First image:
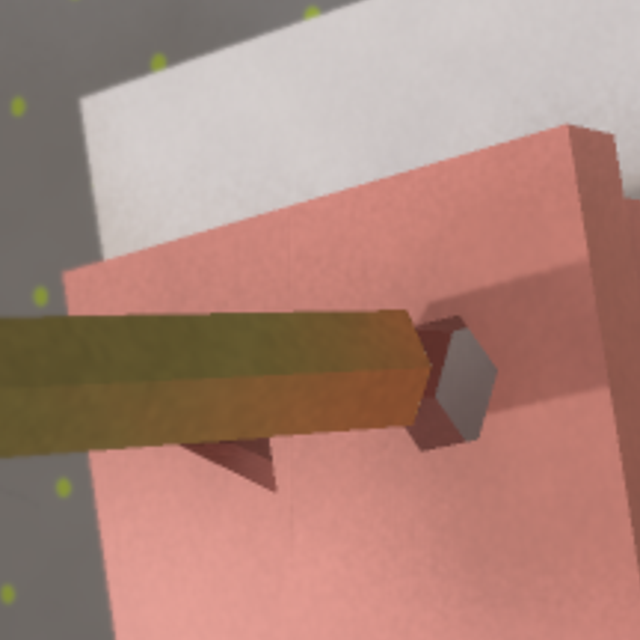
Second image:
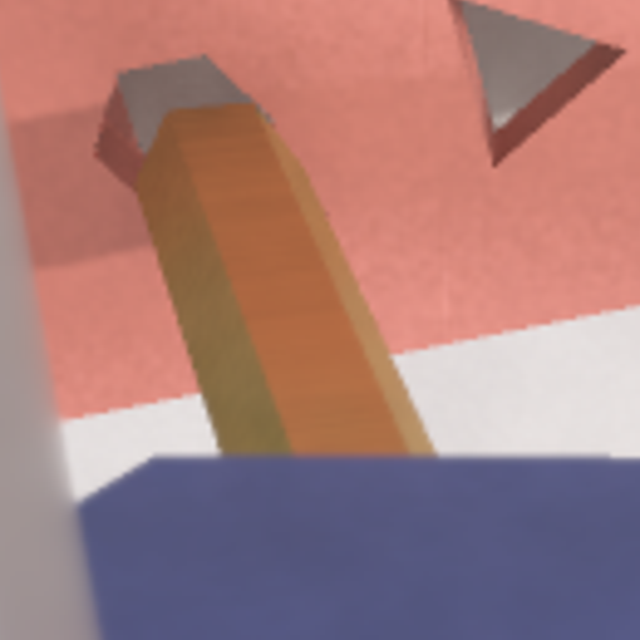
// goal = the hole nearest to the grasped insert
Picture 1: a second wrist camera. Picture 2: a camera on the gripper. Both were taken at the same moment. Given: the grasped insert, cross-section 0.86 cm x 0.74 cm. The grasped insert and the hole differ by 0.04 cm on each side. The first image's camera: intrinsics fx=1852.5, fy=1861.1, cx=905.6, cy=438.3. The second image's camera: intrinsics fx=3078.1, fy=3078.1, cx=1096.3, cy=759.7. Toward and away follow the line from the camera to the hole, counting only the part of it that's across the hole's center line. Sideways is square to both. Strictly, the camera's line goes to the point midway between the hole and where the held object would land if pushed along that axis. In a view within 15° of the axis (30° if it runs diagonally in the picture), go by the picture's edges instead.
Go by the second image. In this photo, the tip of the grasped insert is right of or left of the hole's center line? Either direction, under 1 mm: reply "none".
right
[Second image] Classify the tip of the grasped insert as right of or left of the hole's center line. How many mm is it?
2 mm right
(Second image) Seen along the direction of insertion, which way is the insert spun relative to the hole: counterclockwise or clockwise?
It's spun clockwise.
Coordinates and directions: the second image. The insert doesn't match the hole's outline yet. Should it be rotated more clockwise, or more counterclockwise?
It should be rotated more counterclockwise.
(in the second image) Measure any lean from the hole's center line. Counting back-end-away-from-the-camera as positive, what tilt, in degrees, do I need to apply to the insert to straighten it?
6.9 degrees
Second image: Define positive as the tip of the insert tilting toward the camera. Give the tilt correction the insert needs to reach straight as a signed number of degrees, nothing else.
6.9
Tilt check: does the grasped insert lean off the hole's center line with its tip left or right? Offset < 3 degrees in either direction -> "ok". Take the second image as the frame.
left
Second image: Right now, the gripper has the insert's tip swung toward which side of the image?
Left
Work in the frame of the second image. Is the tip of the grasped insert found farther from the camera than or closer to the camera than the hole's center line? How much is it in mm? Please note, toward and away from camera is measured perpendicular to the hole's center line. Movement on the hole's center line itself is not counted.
0 mm
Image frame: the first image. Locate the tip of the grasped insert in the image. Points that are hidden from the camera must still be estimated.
[394, 368]
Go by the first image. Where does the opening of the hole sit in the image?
[439, 383]
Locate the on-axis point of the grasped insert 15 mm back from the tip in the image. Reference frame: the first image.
[186, 378]
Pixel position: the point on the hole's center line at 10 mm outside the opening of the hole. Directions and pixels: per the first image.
[335, 383]
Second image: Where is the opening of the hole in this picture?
[184, 138]
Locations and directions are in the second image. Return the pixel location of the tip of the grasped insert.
[218, 172]
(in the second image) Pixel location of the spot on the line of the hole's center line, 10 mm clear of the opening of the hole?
[164, 212]
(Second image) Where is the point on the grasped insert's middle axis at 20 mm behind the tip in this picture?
[271, 308]
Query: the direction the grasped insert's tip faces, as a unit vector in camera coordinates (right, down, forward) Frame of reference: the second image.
[-0.36, -0.47, 0.81]
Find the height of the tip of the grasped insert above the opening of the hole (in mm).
2
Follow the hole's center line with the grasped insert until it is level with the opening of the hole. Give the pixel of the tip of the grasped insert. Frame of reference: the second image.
[222, 156]
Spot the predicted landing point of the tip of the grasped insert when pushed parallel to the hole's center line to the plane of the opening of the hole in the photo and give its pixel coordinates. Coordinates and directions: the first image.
[417, 368]
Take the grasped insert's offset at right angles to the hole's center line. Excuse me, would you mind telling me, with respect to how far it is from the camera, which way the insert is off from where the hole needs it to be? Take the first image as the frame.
Too far from the camera
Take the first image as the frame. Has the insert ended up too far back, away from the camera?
Yes
